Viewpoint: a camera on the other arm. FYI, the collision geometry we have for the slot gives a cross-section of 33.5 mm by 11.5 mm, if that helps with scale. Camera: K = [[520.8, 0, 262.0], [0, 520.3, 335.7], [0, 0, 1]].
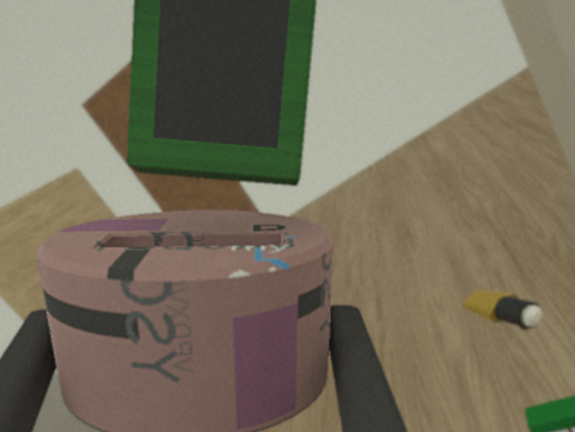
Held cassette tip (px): (216, 176)
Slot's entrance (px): (193, 238)
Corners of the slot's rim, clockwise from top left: (95, 246), (112, 233), (281, 231), (284, 244)
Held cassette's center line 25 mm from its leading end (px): (225, 32)
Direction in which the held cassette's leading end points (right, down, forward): [-0.08, 0.99, 0.15]
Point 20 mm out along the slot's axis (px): (186, 124)
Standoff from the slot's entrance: 10.9 mm
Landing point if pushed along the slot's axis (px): (218, 234)
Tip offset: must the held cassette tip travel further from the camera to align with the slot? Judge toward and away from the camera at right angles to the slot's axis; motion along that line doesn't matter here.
No
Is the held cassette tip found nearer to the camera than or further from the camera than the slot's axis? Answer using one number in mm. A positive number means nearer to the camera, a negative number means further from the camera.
-3.1
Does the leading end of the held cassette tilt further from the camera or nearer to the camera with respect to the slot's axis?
Nearer
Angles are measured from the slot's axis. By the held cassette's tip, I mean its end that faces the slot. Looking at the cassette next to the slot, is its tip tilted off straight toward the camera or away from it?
Its tip is tilted off toward the camera.
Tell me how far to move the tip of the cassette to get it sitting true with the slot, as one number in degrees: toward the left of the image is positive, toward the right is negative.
-7°
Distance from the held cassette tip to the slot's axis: 5.7 mm
